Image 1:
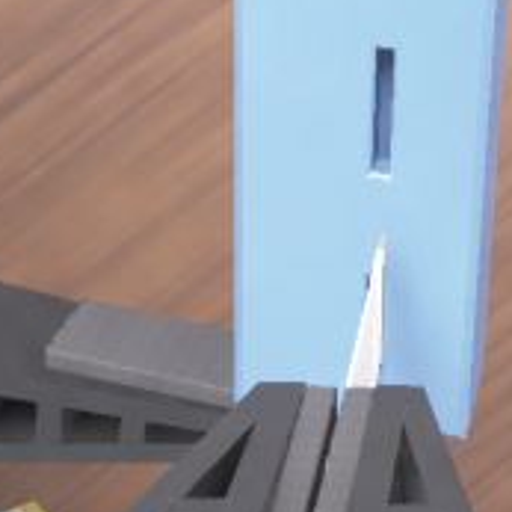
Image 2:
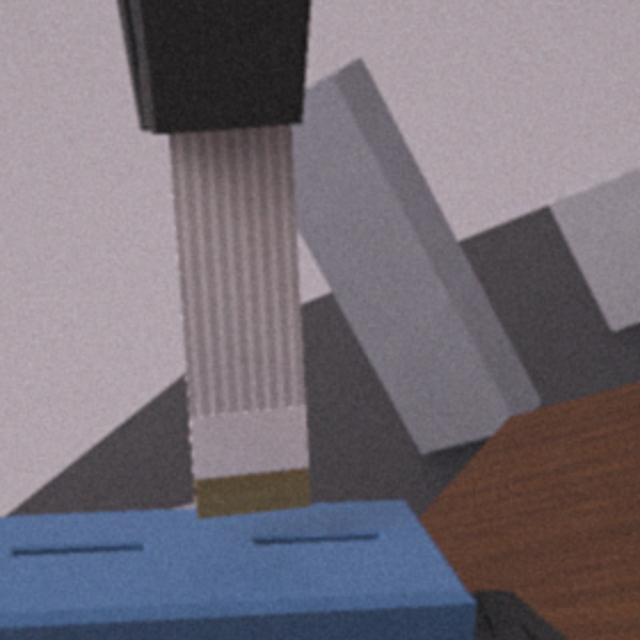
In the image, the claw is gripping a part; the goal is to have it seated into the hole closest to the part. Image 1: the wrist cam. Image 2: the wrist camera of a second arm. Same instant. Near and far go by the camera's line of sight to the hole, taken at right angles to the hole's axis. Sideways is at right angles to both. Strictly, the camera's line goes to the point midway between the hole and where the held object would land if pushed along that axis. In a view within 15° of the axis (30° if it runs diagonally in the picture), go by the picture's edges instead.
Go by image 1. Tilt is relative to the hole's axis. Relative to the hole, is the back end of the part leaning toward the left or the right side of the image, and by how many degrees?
Toward the right side, 3 degrees
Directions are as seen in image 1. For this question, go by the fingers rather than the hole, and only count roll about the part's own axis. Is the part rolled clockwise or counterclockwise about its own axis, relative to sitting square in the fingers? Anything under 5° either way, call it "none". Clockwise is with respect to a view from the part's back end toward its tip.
none
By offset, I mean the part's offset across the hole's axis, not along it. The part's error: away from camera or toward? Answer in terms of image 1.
Toward the camera.
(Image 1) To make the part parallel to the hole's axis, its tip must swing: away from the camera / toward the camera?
toward
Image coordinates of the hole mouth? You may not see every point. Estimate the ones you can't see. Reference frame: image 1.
(373, 333)
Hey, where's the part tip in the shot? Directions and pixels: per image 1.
(382, 289)
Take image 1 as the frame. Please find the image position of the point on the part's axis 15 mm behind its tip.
(368, 355)
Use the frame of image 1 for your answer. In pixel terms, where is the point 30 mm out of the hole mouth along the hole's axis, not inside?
(313, 500)
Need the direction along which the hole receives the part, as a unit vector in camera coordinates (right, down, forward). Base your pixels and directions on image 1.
[0.08, -0.44, 0.90]
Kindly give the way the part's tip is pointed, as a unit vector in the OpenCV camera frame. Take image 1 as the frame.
[0.00, -0.38, 0.92]
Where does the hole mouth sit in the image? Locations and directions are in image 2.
(318, 537)
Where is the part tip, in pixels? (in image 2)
(254, 512)
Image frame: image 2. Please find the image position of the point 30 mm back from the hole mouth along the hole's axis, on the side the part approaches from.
(329, 224)
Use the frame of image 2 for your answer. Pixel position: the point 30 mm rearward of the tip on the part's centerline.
(234, 193)
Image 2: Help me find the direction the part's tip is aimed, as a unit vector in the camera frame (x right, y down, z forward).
[0.06, 0.95, 0.29]
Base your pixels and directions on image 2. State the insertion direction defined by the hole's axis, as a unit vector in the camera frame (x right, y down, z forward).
[-0.01, 0.94, 0.35]
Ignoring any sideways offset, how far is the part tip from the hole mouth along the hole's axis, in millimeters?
2.4 mm
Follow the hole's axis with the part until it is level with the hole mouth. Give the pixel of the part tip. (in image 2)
(253, 536)
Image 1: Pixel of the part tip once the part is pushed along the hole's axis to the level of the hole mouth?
(386, 278)
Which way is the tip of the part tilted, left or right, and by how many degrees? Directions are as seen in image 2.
Right, 4 degrees
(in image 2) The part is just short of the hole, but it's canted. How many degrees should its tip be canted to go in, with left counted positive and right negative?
+4°
